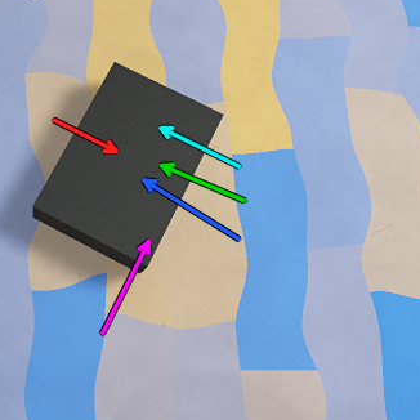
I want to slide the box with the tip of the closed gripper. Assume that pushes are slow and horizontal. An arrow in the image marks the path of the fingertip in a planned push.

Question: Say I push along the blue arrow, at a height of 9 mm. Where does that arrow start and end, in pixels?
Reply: From (238, 238) to (144, 180)

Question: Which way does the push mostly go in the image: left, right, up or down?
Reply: left

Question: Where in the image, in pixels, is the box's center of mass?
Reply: (127, 166)

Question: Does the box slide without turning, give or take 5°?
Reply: Yes
